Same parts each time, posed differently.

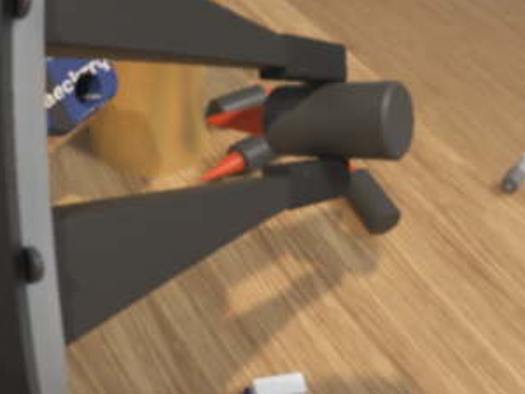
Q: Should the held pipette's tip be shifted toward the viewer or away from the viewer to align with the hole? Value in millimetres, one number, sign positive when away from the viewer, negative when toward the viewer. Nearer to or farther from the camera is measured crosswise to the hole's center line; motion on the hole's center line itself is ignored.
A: +5.0

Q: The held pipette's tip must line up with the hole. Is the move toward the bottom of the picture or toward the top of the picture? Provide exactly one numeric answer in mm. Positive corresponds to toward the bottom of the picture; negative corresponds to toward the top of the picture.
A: -11.5

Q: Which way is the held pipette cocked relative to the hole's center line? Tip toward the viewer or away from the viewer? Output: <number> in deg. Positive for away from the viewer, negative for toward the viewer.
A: +2
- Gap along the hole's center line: 63.9 mm

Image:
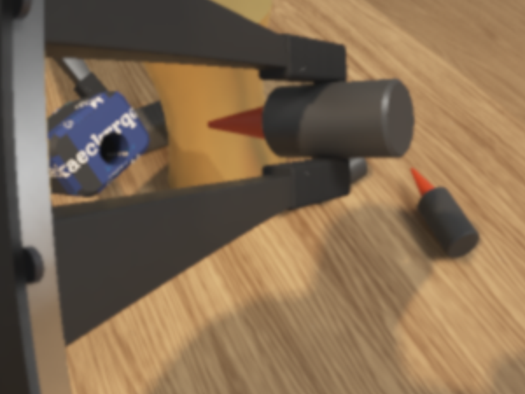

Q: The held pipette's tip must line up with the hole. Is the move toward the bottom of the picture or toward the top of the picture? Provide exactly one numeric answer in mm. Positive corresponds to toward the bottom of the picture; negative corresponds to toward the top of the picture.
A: +5.2

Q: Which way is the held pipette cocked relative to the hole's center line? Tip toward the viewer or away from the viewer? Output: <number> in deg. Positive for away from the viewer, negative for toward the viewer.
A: -14
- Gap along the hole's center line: 66.6 mm

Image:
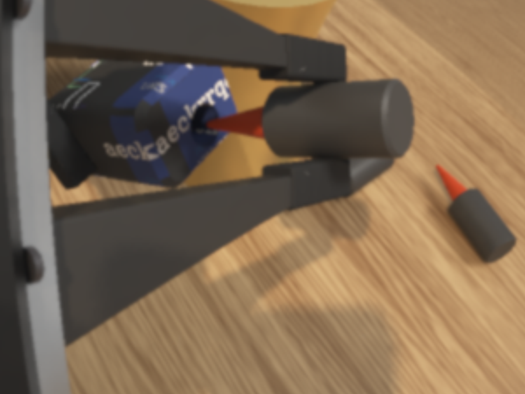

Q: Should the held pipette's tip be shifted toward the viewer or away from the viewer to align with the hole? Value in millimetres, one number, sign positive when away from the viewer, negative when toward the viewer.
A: -1.6

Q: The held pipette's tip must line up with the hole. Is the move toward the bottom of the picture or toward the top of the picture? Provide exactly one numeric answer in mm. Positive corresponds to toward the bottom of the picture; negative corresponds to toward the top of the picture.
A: +0.2

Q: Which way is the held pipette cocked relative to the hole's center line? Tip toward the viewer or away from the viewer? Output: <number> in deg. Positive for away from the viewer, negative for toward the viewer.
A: 0
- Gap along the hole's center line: 0.2 mm

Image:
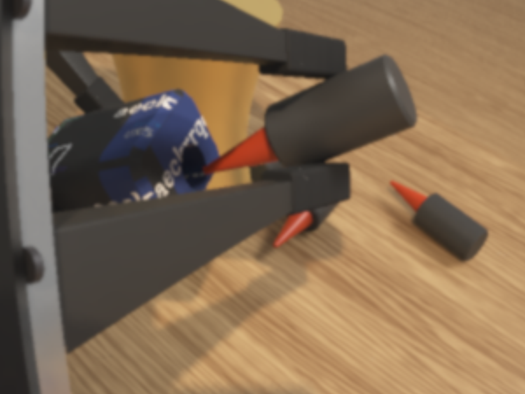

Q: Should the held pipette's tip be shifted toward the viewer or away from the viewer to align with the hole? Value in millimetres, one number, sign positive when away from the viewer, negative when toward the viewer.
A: -4.2

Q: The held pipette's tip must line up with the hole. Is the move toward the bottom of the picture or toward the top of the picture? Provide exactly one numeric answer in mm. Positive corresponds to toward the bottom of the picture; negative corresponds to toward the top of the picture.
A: -1.8
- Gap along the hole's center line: 0.8 mm

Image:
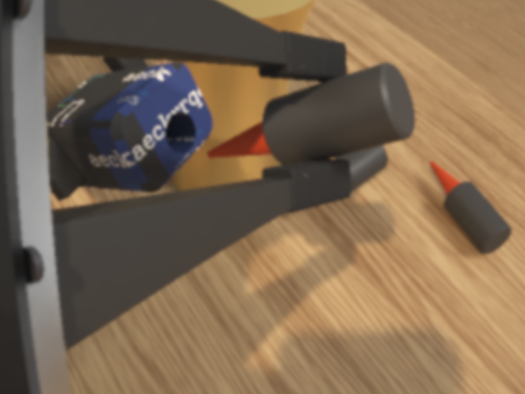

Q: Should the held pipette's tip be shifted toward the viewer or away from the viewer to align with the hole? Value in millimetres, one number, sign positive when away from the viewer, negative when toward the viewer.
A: +4.5

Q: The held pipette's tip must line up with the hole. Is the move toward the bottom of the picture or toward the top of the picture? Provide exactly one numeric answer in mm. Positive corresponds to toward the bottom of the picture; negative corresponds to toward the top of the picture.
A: -6.9

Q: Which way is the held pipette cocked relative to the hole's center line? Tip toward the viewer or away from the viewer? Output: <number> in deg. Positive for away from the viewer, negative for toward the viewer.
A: -5
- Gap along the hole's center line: 16.9 mm

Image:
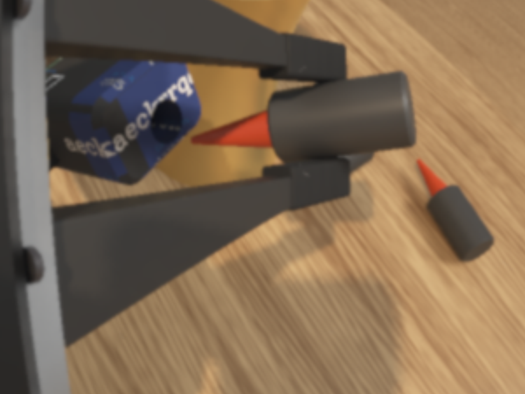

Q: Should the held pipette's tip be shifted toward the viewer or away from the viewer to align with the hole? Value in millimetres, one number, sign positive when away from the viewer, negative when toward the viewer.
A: +0.3

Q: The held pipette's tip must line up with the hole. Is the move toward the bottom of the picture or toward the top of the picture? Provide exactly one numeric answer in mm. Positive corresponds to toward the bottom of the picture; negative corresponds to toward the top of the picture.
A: -4.5

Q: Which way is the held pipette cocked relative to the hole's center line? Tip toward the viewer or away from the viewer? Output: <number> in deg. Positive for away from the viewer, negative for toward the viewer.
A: -16
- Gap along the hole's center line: 11.5 mm

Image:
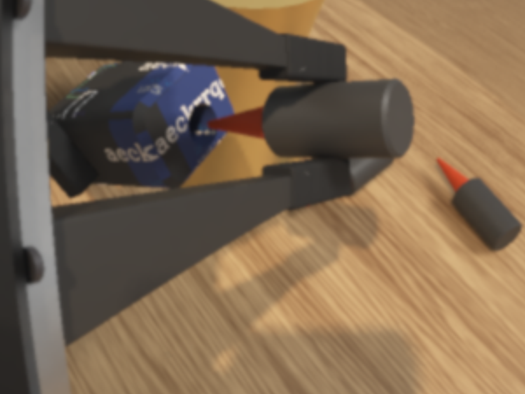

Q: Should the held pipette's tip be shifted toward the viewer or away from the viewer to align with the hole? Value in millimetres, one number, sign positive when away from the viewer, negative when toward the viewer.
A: 0.0

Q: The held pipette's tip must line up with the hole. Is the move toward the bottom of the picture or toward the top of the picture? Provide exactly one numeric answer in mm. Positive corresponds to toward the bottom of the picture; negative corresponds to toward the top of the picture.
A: 0.0

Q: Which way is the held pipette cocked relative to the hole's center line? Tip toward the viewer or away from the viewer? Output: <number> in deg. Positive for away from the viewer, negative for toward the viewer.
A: 0
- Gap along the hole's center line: 2.5 mm
